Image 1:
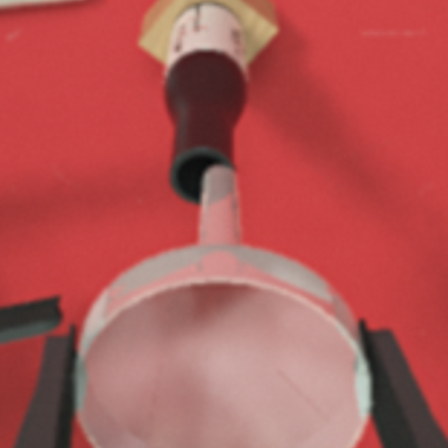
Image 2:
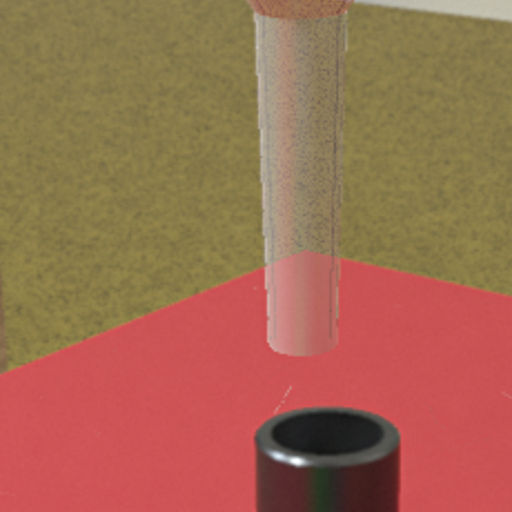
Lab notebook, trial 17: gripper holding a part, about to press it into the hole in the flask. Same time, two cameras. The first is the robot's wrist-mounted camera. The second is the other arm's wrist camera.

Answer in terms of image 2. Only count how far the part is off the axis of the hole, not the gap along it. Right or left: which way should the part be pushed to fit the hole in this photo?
It should be pushed to the right.
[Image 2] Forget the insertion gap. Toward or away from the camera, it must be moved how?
Toward the camera
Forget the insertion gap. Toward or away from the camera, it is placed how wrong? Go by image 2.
Too far away from the camera
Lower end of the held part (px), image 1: (220, 180)
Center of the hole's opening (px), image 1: (201, 177)
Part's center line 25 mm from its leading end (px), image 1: (220, 232)
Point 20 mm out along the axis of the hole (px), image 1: (200, 216)
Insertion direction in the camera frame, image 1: [0.07, -0.50, 0.87]
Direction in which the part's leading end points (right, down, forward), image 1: [0.07, -0.50, 0.87]
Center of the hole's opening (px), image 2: (327, 432)
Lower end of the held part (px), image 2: (302, 343)
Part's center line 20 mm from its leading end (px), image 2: (301, 182)
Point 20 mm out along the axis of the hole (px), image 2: (327, 273)
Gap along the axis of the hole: 9.2 mm
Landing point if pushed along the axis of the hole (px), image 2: (303, 414)
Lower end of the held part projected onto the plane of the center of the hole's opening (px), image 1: (220, 163)
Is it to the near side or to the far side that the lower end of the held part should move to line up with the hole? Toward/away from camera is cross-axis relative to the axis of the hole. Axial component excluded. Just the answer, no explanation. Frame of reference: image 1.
Far side
